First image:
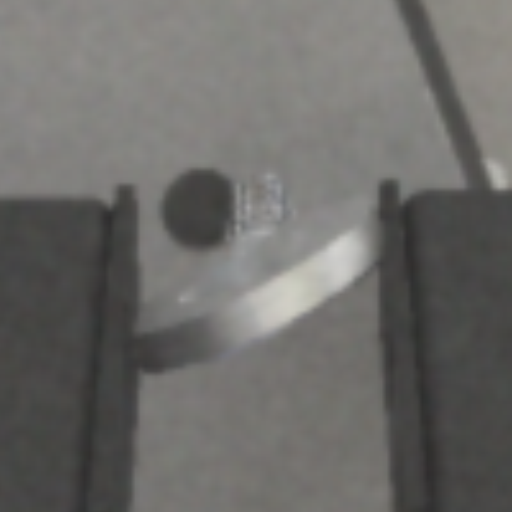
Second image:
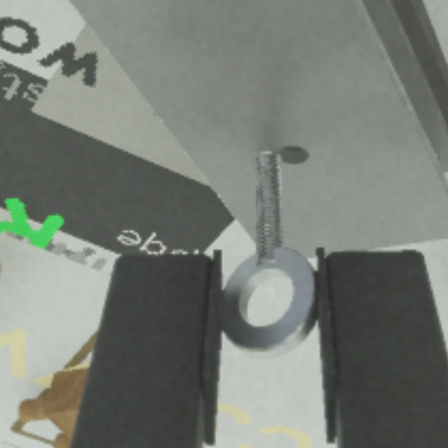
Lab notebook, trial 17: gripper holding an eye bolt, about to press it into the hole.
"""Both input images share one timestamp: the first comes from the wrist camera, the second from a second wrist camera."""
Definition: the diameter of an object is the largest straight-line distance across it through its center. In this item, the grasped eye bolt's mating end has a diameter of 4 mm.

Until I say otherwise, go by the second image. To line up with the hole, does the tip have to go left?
No

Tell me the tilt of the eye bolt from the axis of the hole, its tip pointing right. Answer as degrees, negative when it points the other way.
-3

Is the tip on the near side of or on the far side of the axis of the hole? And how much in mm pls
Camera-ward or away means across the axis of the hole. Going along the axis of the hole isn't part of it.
0.4 mm to the far side

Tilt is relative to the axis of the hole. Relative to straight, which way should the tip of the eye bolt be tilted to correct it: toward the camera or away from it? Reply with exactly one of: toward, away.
toward
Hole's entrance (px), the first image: (201, 210)
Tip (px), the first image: (261, 206)
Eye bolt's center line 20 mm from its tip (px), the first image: (258, 273)
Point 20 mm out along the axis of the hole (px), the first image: (210, 257)
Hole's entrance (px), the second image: (292, 155)
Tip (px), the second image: (268, 158)
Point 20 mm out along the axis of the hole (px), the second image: (288, 279)
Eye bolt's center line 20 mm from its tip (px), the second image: (269, 279)
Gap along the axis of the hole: 0.5 mm
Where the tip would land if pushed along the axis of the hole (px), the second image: (268, 155)
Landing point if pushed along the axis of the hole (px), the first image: (261, 205)

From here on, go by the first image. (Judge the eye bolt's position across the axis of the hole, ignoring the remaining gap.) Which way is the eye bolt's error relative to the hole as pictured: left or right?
Right

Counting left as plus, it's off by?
-3.7 mm

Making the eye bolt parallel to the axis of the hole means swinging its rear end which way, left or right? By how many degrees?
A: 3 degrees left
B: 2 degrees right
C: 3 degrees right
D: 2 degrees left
C
